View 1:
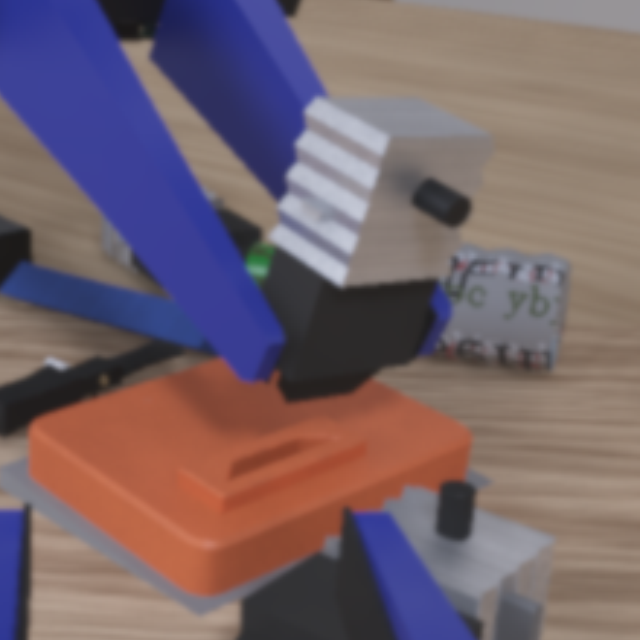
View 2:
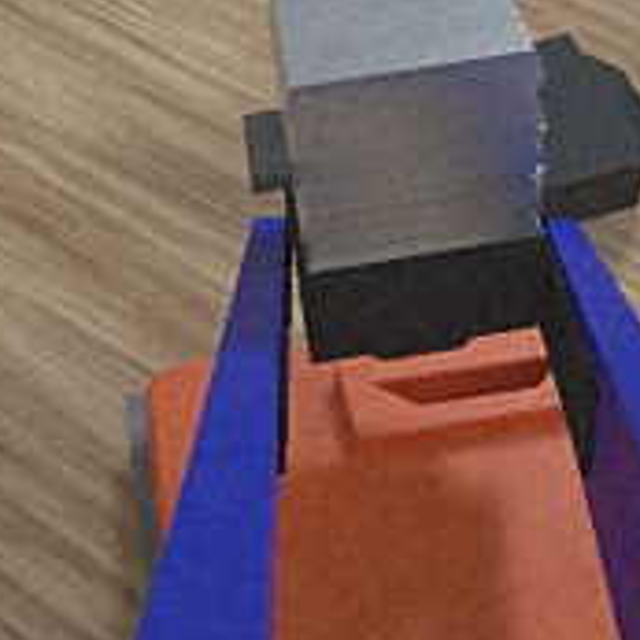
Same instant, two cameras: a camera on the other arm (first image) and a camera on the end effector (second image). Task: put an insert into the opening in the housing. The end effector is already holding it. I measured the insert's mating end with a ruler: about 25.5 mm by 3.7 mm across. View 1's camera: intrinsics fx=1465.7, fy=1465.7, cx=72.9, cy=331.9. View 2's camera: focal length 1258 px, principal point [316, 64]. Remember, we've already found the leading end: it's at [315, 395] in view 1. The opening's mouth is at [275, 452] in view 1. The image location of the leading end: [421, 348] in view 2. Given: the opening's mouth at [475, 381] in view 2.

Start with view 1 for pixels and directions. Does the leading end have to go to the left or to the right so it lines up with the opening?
left
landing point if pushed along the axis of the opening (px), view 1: [309, 440]
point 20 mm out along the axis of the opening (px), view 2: [496, 290]
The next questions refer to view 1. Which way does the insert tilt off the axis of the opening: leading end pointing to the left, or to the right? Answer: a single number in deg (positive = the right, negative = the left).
-9
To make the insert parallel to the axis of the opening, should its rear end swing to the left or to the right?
left
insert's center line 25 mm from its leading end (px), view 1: [356, 268]
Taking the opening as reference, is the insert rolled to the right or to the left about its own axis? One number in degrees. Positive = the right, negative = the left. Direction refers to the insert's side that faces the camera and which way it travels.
-4
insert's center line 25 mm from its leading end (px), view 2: [411, 208]
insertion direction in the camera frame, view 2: [-0.04, 0.73, 0.68]
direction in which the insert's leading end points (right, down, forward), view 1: [-0.20, 0.88, 0.43]
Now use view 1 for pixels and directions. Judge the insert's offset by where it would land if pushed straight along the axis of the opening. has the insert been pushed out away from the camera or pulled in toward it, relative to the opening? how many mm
pushed out away from the camera, 5.9 mm
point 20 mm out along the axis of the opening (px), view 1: [287, 350]
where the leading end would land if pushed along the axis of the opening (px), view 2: [414, 388]
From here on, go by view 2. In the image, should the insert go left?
No
